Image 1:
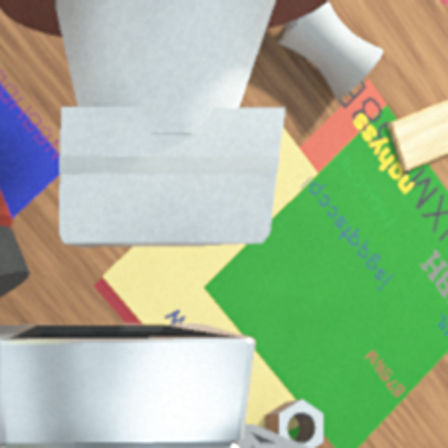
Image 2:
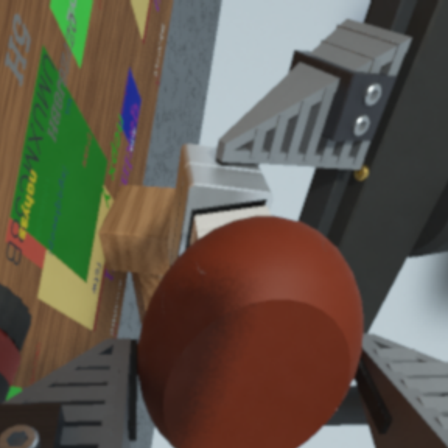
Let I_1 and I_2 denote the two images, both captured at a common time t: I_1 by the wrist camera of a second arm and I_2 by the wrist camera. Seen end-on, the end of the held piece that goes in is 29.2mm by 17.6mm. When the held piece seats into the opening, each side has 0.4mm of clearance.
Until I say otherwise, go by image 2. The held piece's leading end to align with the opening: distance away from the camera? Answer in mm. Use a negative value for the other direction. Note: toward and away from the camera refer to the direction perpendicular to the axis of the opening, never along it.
6
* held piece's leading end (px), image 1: (148,245)
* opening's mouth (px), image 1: (112,331)
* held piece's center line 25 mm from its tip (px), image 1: (161,51)
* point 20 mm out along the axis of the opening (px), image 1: (118,188)
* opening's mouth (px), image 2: (219,248)
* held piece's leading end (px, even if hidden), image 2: (220,252)
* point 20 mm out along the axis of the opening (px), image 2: (228,285)
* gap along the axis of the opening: 12 mm
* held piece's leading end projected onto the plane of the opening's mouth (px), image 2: (215,230)
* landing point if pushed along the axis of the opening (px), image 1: (143,329)
